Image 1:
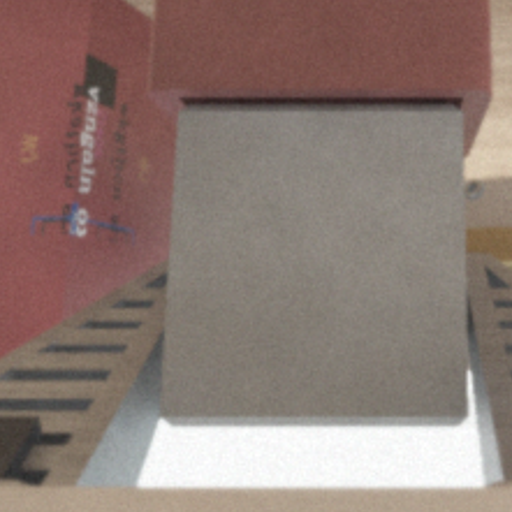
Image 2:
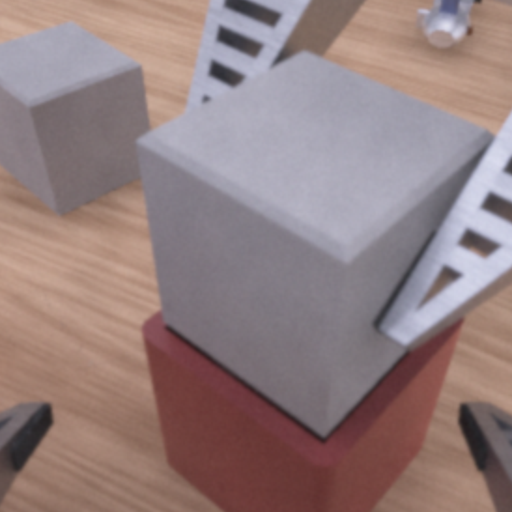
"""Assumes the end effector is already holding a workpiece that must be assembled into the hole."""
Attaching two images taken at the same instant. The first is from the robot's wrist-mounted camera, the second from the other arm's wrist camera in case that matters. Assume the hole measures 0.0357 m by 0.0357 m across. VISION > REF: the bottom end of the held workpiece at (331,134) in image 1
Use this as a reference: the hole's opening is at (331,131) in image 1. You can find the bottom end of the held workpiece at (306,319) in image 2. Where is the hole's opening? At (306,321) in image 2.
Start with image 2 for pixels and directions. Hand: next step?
It's lined up and straight, so slide it straight in.

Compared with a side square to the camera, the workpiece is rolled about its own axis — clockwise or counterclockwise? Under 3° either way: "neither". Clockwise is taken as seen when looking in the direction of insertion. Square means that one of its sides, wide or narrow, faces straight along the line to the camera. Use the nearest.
Clockwise

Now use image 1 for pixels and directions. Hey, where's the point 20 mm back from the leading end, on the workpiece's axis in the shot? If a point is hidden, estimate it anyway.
(329,273)

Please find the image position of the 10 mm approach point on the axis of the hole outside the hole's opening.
(330,199)

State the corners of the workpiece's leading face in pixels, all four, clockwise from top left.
(190,104), (452,104), (439,157), (238,157)

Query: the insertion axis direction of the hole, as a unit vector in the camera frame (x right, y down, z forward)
[0.00, -0.97, 0.23]

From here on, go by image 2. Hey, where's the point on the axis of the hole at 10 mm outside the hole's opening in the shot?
(309,282)

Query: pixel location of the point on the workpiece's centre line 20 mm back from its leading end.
(313,234)

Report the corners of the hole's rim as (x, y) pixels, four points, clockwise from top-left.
(163,327), (294,229), (444,316), (323,444)

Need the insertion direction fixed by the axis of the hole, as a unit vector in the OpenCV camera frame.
[-0.05, 0.69, 0.73]

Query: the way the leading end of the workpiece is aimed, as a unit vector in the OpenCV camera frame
[-0.05, 0.69, 0.73]

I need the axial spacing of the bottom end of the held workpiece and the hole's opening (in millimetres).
0.6

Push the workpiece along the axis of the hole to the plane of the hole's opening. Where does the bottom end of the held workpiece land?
(306,321)

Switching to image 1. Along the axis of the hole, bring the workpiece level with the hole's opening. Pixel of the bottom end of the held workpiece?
(331,131)

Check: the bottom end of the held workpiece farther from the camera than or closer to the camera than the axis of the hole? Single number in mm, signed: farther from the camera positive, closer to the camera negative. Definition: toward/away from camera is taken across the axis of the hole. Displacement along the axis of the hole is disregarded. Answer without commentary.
0.0
